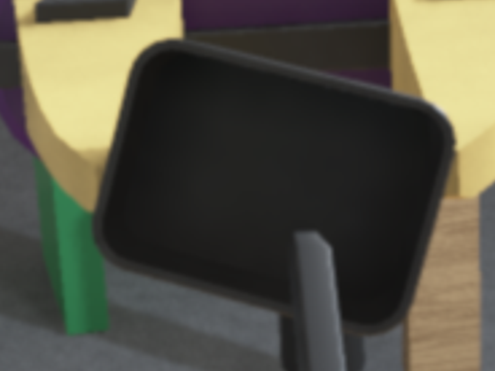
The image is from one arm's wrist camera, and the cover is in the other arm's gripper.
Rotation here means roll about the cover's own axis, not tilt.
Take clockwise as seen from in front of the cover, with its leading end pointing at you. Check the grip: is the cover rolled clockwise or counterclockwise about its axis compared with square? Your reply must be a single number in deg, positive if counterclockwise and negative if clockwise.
-17
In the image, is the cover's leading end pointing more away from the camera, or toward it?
toward
